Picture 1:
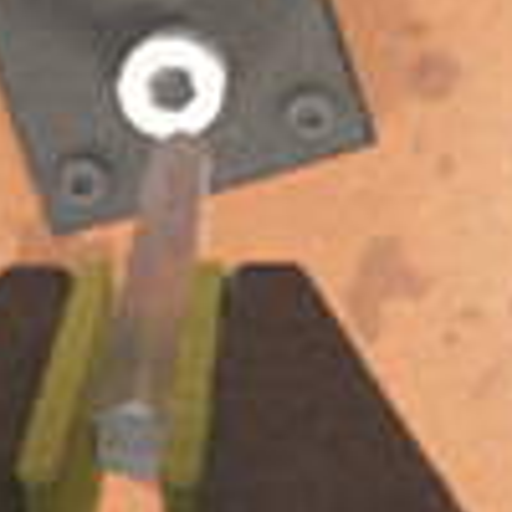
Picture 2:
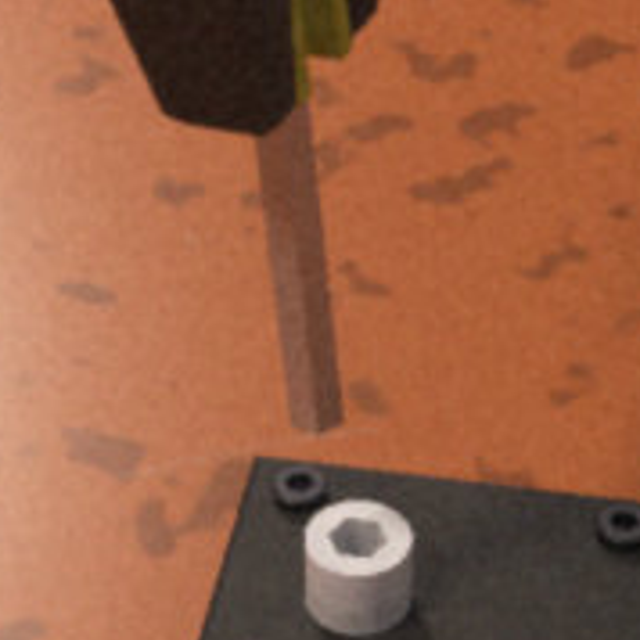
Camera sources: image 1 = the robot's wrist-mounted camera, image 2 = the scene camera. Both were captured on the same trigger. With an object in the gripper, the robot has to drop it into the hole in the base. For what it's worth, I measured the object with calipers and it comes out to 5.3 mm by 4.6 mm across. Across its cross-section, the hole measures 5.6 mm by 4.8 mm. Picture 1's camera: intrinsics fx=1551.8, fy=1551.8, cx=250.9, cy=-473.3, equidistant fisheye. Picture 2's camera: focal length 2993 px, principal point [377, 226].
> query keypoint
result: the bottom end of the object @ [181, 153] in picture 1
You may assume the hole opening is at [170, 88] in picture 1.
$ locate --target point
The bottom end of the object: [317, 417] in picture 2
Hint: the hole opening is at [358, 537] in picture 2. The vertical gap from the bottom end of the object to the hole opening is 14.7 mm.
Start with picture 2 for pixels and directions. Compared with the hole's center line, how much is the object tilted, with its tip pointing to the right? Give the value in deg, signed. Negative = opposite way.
4
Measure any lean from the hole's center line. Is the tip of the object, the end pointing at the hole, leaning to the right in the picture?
Yes
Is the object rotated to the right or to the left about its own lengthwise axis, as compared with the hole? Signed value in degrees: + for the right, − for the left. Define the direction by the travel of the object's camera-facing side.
-16
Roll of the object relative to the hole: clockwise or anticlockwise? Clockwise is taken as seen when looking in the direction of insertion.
clockwise
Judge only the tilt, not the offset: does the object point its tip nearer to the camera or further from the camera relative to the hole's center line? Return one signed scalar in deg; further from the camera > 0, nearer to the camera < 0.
-1
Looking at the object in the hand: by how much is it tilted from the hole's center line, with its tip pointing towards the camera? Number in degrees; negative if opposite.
1
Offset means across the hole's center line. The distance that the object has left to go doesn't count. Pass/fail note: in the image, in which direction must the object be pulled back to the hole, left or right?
Right
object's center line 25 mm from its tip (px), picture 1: [164, 261]
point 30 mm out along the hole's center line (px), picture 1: [137, 165]
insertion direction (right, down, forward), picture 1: [0.03, 0.16, 0.99]
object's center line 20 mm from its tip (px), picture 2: [295, 232]
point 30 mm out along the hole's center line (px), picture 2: [356, 273]
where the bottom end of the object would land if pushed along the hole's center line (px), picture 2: [319, 542]
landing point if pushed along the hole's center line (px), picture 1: [193, 117]
